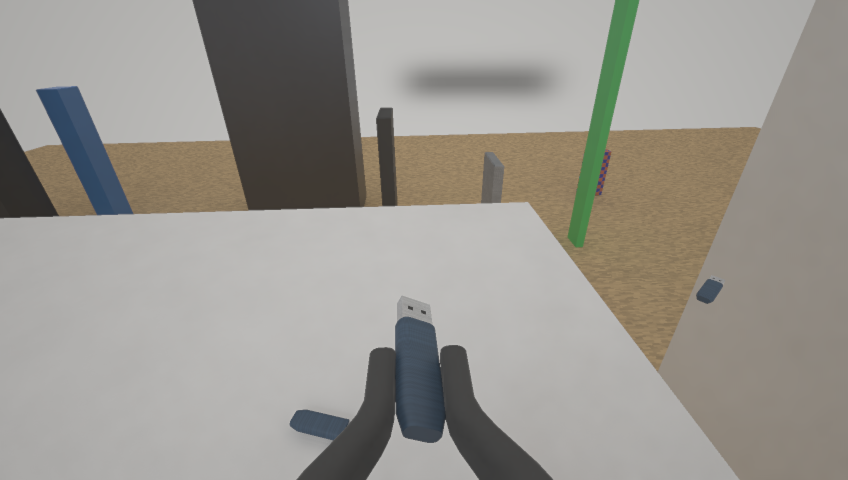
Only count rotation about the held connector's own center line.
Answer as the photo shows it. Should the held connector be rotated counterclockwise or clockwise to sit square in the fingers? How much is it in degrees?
counterclockwise, 27°

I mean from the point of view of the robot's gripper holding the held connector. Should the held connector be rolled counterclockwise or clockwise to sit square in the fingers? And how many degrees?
counterclockwise, 27°

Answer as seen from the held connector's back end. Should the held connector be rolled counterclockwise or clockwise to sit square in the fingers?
counterclockwise

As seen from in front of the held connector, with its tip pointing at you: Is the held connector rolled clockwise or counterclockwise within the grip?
counterclockwise
